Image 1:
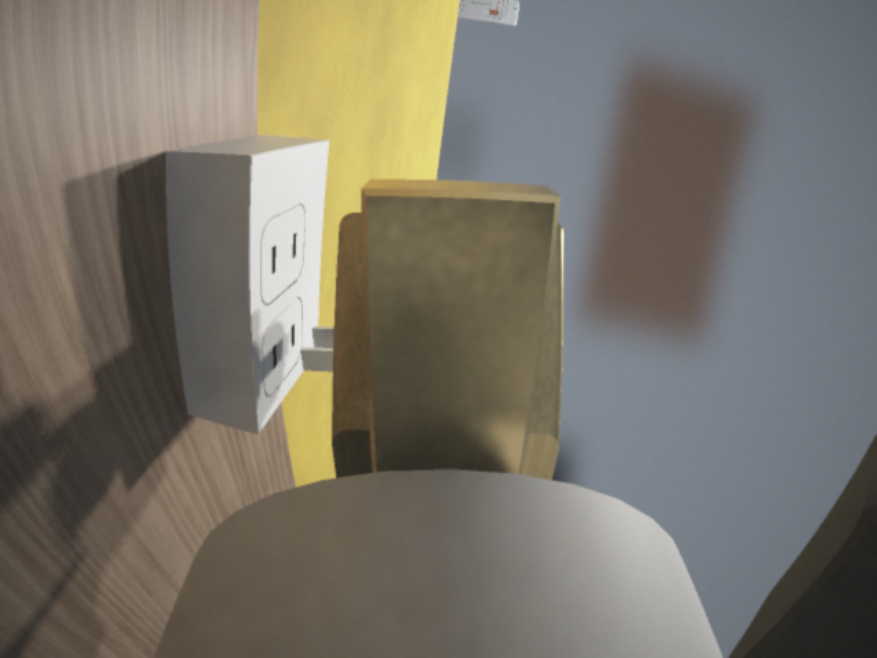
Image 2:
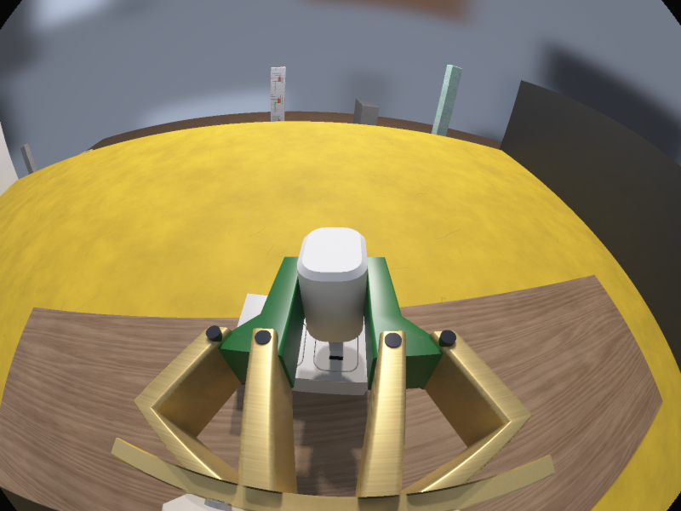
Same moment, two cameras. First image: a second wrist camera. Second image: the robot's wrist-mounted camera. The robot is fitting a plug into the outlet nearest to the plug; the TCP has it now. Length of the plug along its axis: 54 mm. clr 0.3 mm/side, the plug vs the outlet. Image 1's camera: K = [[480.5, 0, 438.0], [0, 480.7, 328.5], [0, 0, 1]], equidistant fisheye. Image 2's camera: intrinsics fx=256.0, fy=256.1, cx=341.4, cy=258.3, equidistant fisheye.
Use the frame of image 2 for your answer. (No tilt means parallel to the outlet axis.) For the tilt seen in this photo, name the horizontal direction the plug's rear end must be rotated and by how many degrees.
Right, 7°

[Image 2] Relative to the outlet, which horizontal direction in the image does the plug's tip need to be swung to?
Left

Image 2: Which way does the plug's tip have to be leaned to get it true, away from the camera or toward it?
Away

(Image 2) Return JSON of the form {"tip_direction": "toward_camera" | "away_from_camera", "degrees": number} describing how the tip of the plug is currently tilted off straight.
{"tip_direction": "toward_camera", "degrees": 7}
